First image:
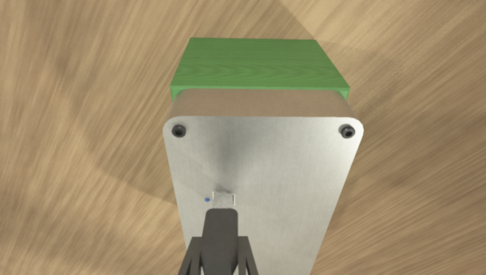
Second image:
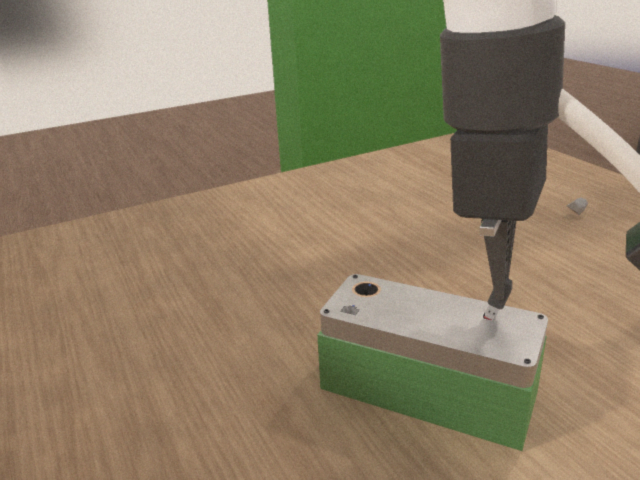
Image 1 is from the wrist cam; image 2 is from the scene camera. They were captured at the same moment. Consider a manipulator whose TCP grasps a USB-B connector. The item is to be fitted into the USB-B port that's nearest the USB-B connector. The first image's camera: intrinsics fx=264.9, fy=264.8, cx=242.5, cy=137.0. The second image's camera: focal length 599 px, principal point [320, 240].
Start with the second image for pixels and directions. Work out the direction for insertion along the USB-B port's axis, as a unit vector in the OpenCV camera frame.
[0.04, 0.88, 0.47]
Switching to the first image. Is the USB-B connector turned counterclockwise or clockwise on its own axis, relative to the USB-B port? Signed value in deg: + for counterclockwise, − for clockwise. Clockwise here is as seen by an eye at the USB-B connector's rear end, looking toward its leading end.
1
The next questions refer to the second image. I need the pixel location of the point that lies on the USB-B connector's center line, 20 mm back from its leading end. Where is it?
[499, 295]
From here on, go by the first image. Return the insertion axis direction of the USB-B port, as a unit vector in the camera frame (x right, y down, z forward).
[-0.02, -0.62, 0.79]
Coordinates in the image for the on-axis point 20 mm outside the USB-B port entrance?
[221, 246]
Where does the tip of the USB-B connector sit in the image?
[223, 200]
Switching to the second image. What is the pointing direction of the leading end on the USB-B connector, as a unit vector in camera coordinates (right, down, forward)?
[-0.19, 0.81, 0.55]
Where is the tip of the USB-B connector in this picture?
[490, 315]
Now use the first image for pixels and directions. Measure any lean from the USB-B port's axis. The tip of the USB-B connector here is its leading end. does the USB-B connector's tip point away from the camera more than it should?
yes
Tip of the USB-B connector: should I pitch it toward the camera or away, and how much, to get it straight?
Toward, 15°
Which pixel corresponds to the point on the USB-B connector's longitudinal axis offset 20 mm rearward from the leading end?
[220, 237]
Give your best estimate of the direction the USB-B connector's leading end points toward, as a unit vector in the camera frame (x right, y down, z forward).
[-0.02, -0.39, 0.92]
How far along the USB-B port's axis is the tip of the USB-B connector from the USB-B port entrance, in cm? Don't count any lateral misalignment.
0.11 cm
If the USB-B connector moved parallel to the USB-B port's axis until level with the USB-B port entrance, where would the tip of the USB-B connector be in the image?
[224, 198]
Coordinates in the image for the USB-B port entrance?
[224, 199]
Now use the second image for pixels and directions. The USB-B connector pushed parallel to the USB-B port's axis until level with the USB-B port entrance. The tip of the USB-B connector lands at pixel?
[489, 317]
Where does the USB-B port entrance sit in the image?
[488, 316]
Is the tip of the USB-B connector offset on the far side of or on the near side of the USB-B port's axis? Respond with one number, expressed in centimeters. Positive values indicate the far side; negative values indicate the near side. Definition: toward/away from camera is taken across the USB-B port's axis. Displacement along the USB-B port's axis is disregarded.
-0.02
